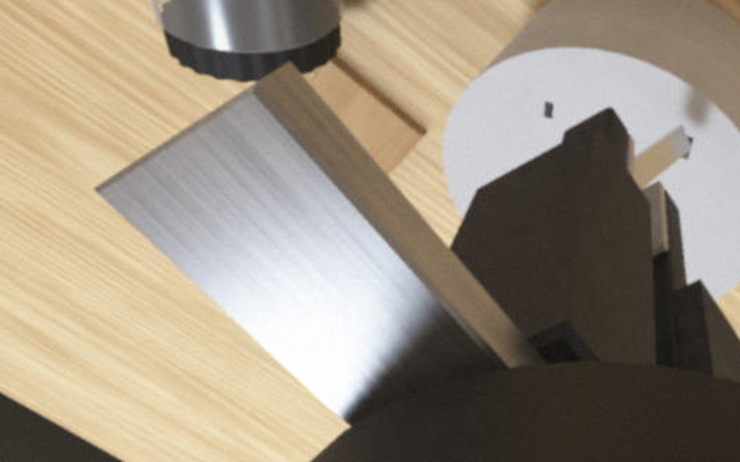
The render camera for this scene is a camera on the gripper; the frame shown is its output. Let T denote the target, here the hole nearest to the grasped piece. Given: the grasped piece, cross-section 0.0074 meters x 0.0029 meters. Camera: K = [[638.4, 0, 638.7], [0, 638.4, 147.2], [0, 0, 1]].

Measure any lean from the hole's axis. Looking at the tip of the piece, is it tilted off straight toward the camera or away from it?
Away

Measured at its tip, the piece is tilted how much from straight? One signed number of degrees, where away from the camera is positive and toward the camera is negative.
+8°

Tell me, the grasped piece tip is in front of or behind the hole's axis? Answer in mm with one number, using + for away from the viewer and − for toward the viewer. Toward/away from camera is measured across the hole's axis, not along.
-6.9

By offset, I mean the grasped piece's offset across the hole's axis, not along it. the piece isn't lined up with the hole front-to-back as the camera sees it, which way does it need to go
back, away from the camera

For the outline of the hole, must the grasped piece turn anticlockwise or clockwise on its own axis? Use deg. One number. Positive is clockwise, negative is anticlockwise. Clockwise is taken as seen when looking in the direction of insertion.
41

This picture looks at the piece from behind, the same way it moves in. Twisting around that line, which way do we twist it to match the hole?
Clockwise.

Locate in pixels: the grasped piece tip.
(683, 137)

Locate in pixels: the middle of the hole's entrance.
(684, 147)

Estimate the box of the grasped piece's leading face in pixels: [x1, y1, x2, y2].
[674, 124, 692, 150]

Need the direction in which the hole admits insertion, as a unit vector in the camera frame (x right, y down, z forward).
[0.24, -0.56, 0.80]

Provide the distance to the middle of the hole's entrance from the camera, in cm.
19.5 cm

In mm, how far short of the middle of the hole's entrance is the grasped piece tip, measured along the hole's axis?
5.2 mm

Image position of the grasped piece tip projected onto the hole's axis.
(681, 157)

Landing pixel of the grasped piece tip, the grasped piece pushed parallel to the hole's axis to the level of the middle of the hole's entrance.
(686, 128)

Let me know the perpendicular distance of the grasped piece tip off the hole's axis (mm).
7.0 mm
